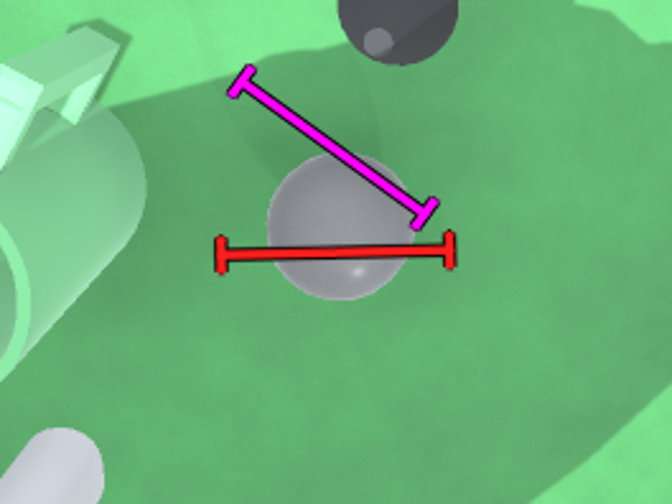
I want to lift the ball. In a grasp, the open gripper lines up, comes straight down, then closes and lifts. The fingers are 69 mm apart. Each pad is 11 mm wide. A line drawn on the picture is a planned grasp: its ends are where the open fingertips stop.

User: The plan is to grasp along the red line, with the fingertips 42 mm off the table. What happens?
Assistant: It slips out of the fingers as they lift.
